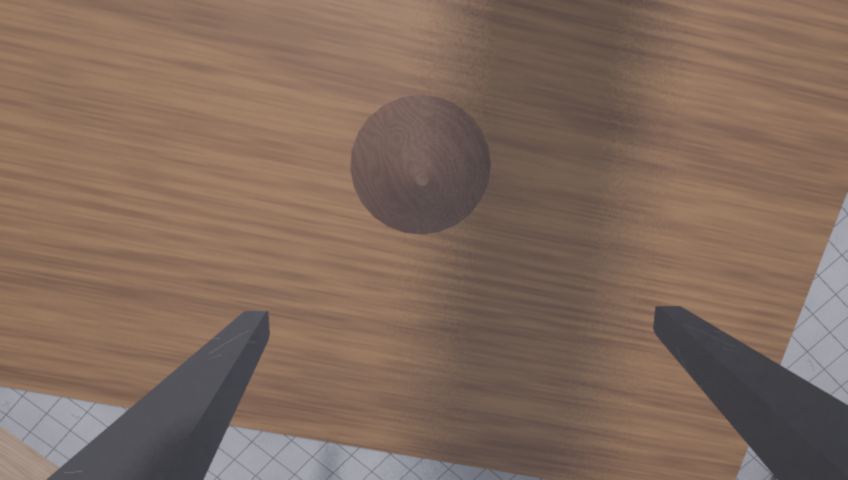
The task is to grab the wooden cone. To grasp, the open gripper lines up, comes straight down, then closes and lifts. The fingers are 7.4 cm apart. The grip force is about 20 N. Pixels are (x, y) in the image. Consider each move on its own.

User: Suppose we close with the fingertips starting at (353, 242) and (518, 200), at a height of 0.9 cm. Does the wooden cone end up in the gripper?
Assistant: No.

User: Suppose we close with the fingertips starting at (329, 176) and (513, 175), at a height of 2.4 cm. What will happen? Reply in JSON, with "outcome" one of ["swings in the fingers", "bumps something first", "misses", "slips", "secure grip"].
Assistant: {"outcome": "slips"}
